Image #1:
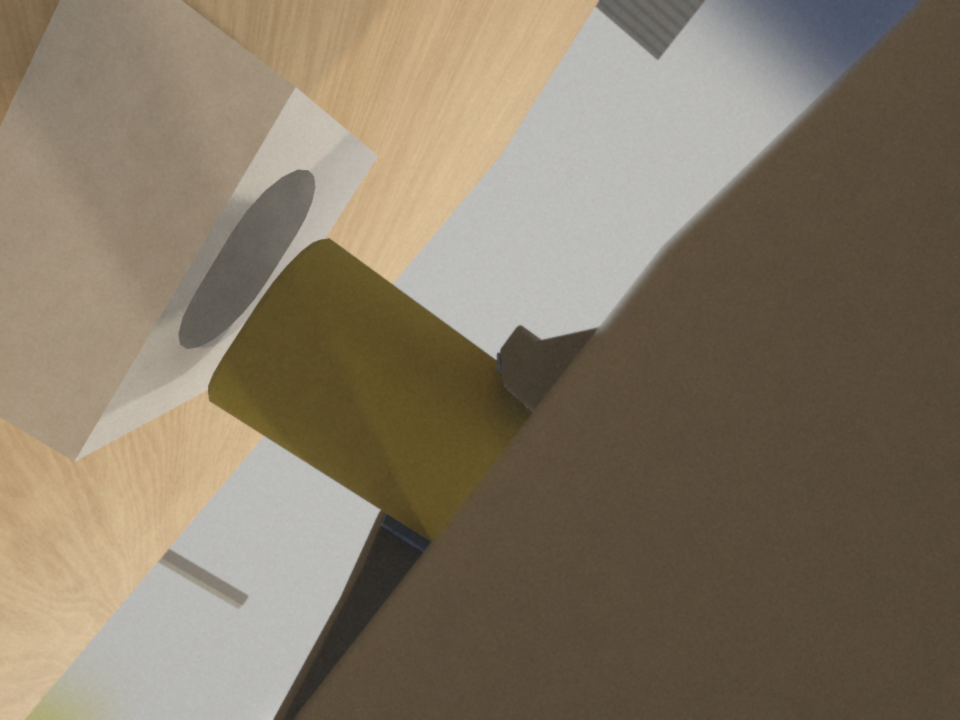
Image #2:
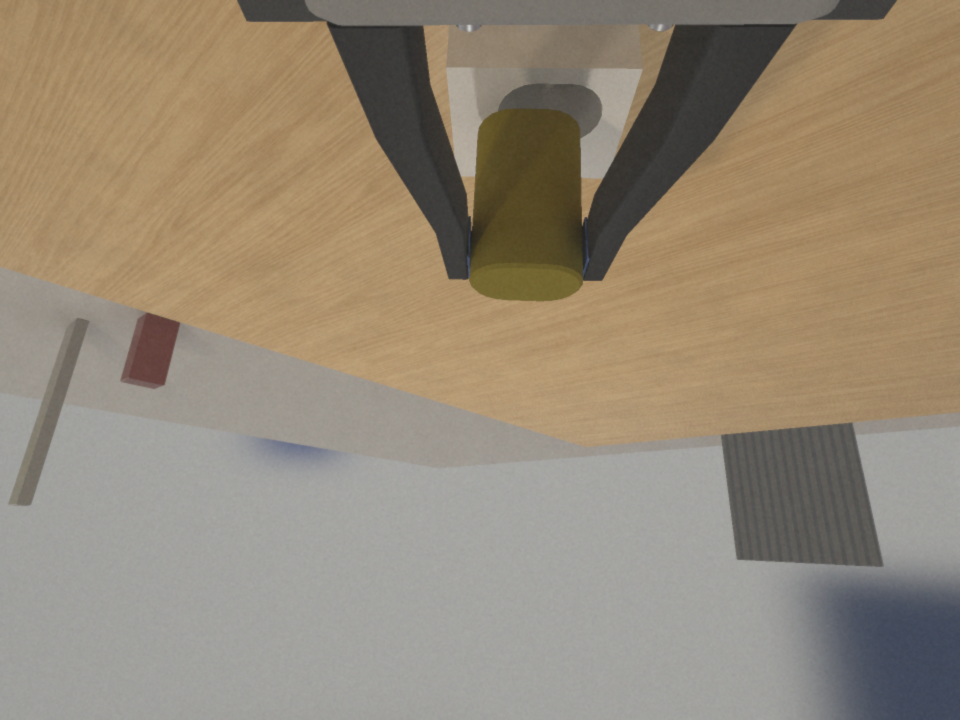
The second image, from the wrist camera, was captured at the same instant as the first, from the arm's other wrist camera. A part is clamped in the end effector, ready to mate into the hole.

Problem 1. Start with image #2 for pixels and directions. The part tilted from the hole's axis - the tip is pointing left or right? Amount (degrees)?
Right, 1°
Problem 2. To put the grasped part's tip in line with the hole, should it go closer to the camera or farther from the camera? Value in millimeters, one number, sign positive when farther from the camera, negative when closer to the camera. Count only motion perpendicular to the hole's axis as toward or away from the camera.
-1
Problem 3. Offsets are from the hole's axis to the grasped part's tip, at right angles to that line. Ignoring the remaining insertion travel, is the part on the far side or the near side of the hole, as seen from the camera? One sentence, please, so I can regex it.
It is on the far side.
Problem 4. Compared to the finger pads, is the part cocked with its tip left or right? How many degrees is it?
Right, 1°
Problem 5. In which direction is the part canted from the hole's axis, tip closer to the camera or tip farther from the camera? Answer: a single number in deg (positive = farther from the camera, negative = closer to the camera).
-2
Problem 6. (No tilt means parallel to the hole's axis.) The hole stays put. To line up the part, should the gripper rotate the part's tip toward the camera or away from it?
Rotate the tip 2° away from the camera.
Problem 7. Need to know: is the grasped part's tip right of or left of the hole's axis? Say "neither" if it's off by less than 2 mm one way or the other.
Left
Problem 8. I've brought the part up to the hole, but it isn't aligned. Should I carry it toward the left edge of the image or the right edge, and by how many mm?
The right edge, 8 mm
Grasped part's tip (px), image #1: [268, 317]
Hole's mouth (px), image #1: [251, 262]
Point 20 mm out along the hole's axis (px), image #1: [337, 321]
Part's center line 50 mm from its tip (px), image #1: [463, 450]
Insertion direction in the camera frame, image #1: [-0.81, -0.58, -0.13]
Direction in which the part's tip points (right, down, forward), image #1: [-0.80, -0.58, -0.17]
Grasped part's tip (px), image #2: [528, 134]
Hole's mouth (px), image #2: [549, 115]
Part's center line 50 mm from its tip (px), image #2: [526, 243]
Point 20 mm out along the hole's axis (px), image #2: [550, 154]
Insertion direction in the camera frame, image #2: [0.03, -0.94, 0.33]
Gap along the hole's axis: 8 mm
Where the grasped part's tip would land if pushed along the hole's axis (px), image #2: [528, 119]
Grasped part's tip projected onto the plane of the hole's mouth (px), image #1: [235, 294]
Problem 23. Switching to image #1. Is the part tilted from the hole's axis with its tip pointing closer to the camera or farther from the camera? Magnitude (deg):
Closer, 2°
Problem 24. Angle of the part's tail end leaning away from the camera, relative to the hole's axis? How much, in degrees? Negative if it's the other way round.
2
